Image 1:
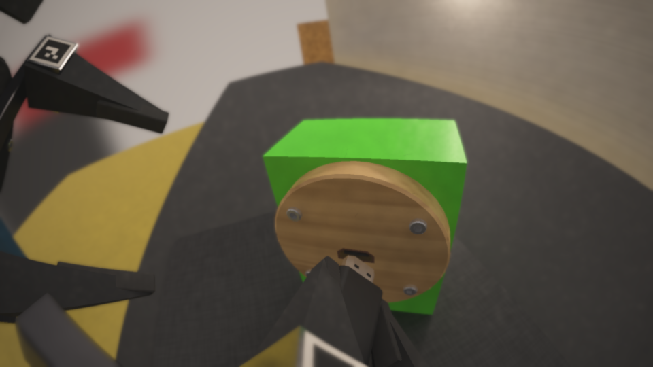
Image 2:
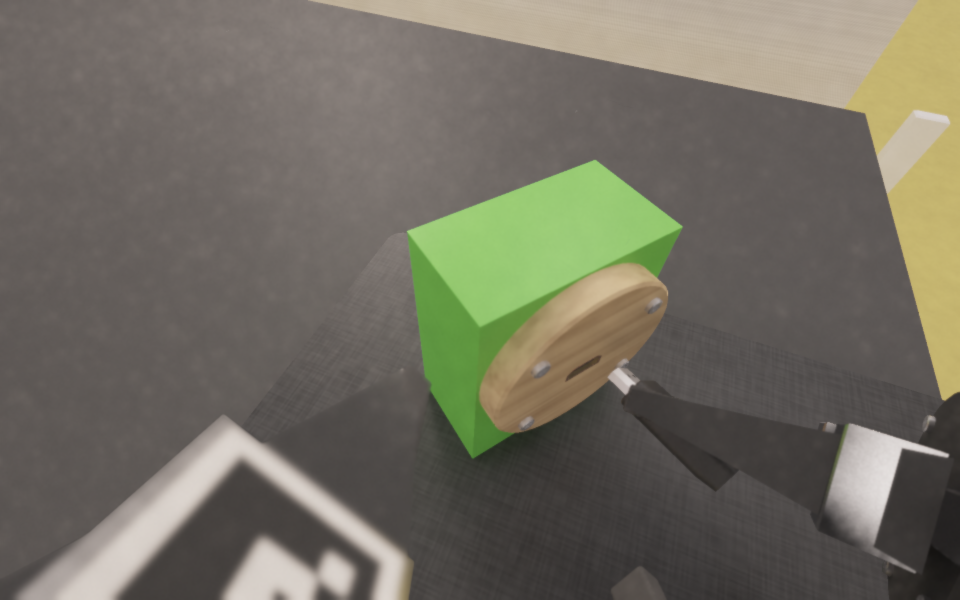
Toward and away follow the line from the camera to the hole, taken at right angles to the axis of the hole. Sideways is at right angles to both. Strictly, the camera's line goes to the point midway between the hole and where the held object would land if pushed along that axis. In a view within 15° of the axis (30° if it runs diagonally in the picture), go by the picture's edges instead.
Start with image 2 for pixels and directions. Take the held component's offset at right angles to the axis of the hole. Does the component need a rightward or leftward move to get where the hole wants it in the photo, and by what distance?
Leftward, 7.9 mm
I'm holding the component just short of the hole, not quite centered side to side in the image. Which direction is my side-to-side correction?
Leftward.
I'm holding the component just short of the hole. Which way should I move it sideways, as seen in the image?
Left.
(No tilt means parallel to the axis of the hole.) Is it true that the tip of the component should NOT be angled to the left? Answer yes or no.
yes
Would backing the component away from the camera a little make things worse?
No
